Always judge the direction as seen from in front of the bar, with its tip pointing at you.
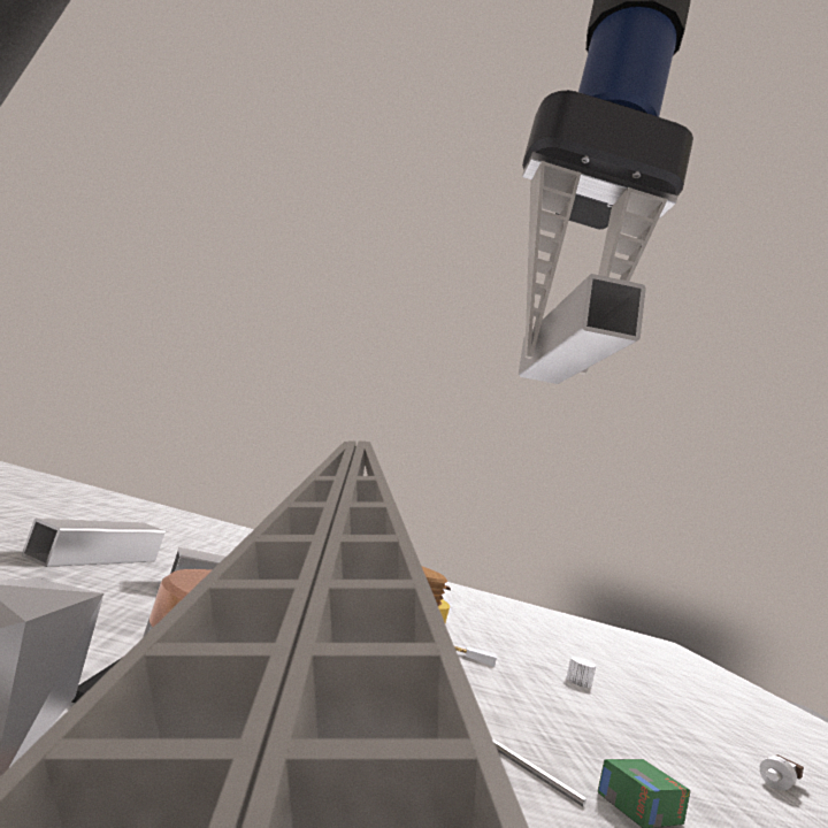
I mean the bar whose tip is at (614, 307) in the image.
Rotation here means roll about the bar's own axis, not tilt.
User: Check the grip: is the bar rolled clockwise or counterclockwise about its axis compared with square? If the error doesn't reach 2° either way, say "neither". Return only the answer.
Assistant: Counterclockwise
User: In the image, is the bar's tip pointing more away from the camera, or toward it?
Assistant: Toward
